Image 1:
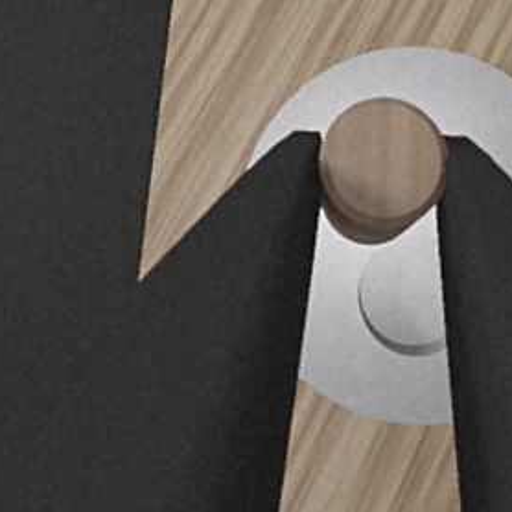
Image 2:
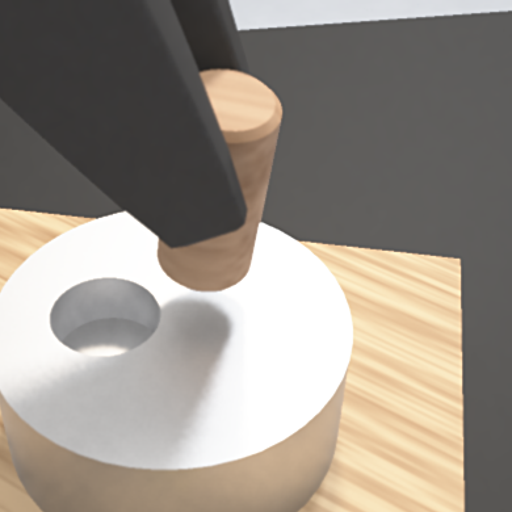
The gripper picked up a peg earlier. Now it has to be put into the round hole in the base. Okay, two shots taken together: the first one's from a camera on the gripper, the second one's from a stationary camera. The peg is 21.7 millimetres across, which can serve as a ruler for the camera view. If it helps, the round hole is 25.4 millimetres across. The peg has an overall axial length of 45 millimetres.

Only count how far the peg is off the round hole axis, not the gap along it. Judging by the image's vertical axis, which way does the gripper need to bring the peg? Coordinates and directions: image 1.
Down

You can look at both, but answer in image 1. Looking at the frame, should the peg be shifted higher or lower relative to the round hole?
Lower

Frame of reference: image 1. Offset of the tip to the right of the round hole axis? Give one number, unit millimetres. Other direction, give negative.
-9.9

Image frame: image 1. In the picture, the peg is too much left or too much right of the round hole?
Too much left

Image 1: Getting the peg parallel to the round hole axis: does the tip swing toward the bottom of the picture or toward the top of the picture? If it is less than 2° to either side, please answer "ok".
up

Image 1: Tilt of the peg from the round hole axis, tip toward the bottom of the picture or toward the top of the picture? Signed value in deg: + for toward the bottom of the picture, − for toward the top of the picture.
6
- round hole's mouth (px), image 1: [414, 294]
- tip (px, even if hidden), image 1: [369, 193]
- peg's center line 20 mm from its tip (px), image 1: [375, 180]
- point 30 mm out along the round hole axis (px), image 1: [422, 312]
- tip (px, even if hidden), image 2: [203, 260]
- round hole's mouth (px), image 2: [105, 314]
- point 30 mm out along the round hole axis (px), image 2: [94, 212]
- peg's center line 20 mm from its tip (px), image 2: [213, 195]
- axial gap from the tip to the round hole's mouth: 9.9 mm
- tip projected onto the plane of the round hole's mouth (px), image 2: [203, 292]
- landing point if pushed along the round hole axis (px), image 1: [370, 194]

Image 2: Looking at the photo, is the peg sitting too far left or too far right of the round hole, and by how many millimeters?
Too far right, 23.0 mm

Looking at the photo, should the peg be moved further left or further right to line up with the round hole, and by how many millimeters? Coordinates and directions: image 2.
Further left, 23.0 mm
